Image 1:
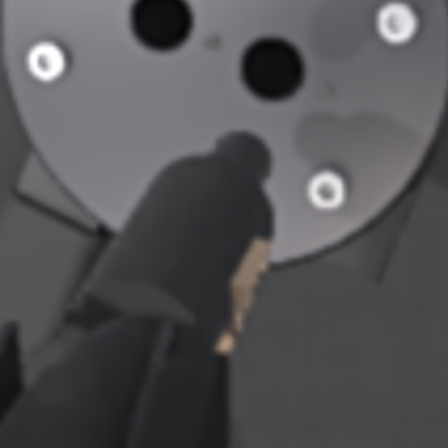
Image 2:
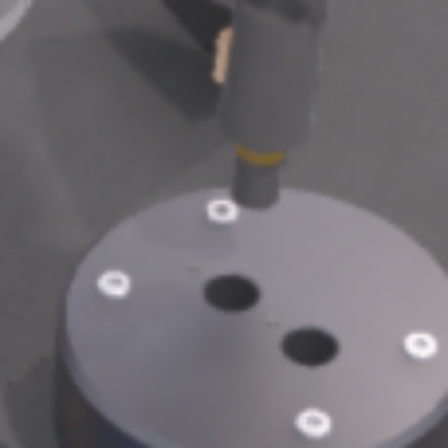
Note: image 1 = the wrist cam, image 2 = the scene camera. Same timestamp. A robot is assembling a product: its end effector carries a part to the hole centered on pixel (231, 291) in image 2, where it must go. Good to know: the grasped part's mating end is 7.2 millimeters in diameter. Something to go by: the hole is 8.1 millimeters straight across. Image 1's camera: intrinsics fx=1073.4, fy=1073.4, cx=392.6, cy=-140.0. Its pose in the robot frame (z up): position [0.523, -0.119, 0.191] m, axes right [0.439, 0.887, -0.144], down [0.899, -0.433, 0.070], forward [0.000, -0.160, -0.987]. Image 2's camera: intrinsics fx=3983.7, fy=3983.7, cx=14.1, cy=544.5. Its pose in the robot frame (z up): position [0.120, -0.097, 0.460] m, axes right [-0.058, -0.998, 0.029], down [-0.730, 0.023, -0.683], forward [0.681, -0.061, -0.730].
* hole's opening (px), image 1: (272, 69)
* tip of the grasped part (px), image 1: (242, 158)
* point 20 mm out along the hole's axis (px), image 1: (223, 119)
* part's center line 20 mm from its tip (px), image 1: (184, 259)
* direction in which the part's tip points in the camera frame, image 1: [0.14, -0.21, 0.97]
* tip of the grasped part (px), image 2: (254, 196)
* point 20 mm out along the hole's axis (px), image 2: (241, 188)
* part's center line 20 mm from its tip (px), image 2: (270, 79)
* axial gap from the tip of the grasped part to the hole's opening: 13 mm
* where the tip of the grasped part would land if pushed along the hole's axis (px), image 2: (247, 263)
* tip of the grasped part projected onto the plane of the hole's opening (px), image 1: (272, 122)
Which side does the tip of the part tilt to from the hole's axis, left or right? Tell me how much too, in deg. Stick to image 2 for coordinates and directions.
2° left
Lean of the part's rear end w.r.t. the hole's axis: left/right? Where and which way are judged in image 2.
right
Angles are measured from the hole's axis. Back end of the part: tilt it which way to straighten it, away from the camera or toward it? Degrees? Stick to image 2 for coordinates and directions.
Toward the camera, 8°
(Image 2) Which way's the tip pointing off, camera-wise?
Toward the camera.
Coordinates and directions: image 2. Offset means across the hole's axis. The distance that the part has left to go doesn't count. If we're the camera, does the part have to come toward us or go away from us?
toward us
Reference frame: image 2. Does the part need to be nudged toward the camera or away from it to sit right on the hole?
Toward it
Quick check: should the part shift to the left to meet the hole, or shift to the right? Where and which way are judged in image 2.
It should shift to the left.
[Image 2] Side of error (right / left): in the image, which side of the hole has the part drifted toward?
Right
